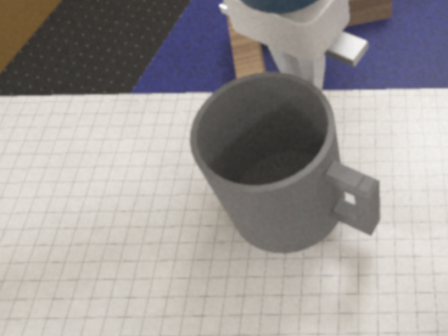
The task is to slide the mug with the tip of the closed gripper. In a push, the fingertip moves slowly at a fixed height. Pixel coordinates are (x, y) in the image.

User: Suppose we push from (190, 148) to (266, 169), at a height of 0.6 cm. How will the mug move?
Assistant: It slides, and turns clockwise by about 10° (seen from above).
